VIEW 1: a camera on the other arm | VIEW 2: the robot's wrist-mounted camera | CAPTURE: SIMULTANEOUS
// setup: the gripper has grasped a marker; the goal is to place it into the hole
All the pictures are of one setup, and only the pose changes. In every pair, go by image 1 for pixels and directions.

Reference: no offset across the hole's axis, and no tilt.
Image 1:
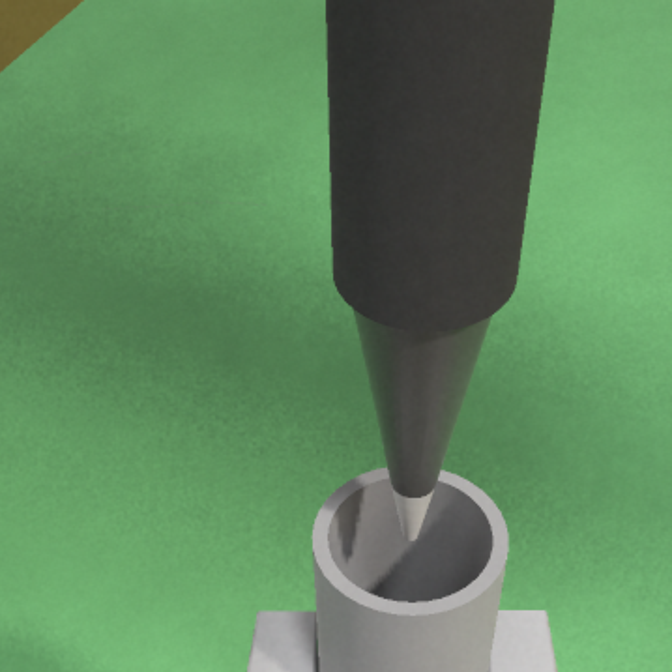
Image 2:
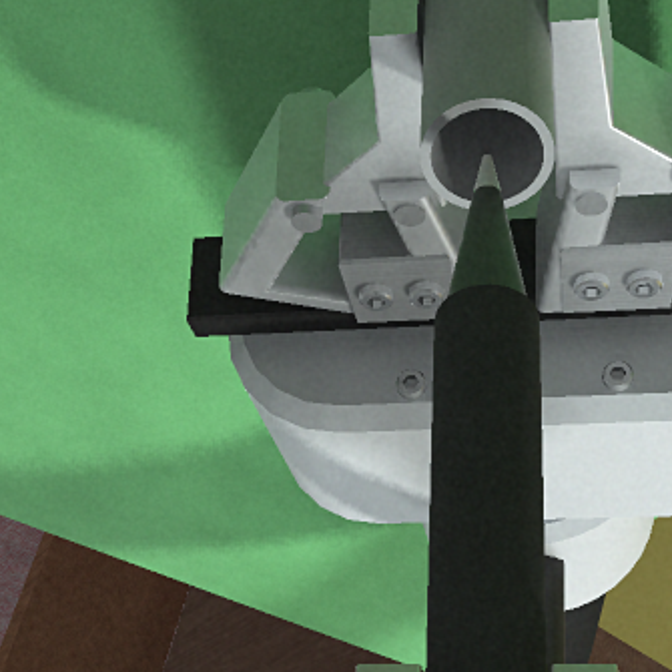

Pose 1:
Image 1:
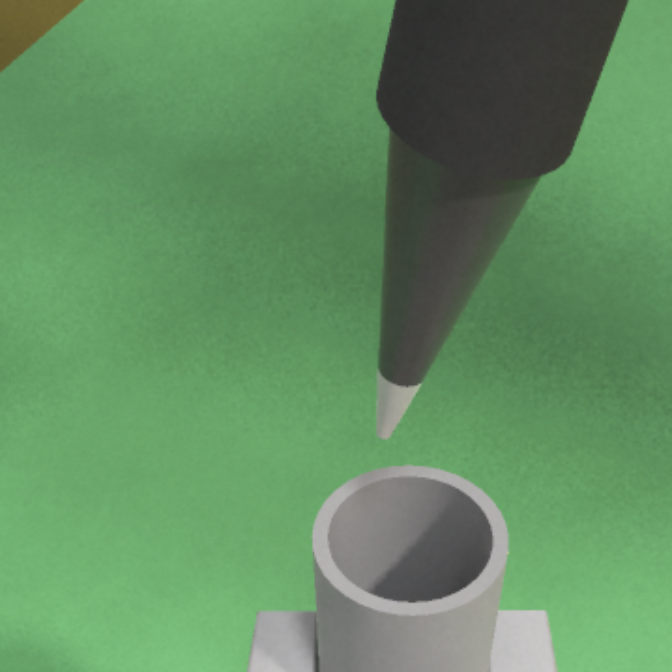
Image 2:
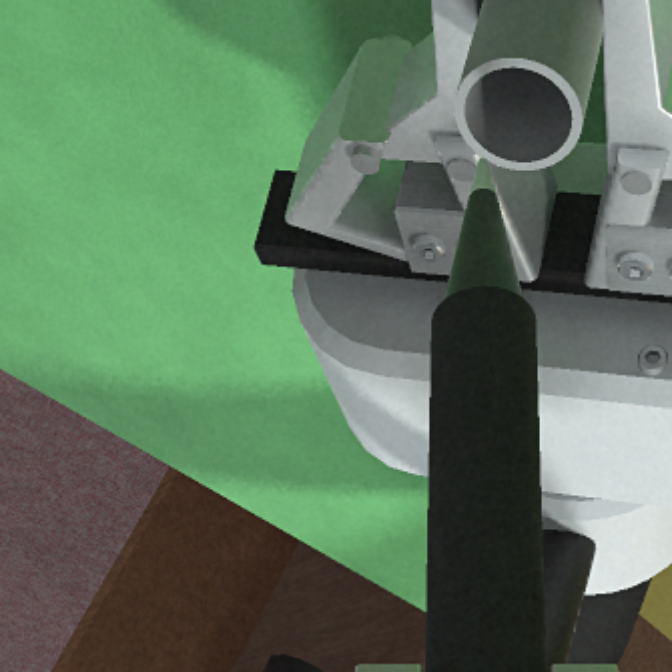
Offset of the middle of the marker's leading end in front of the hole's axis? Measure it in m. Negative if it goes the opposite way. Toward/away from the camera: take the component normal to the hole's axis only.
-0.0016

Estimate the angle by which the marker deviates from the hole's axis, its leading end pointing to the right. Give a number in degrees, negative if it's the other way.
-11
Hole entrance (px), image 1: (410, 536)
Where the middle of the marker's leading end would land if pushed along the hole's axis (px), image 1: (381, 520)

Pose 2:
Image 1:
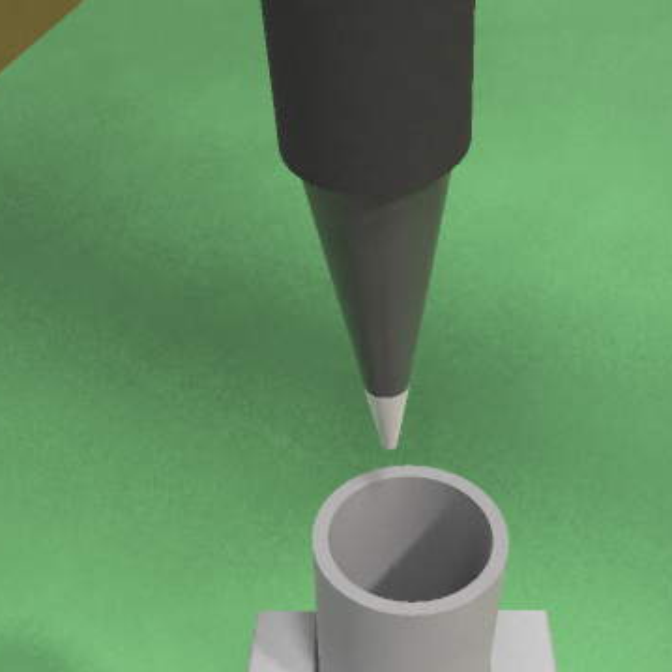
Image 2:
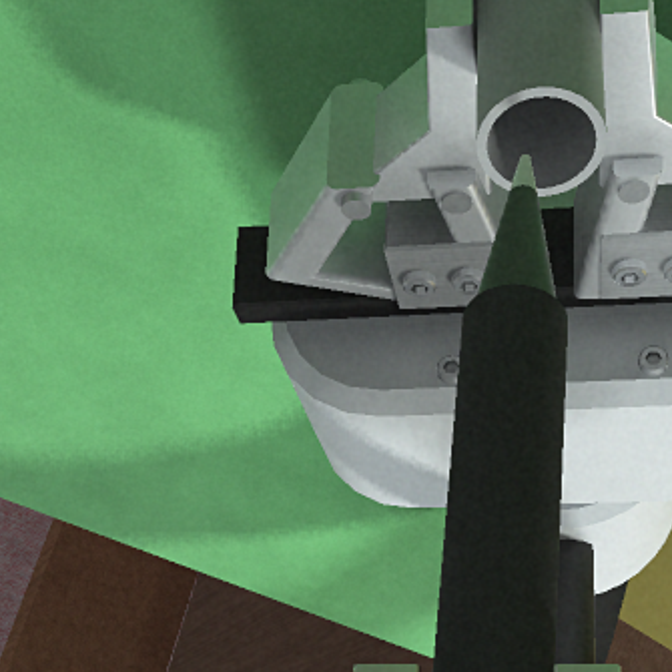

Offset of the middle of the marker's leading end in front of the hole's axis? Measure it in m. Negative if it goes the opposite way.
-0.0037

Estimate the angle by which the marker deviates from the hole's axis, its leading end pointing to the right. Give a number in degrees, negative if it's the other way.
3
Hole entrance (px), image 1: (410, 536)
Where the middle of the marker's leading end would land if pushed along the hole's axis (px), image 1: (387, 501)
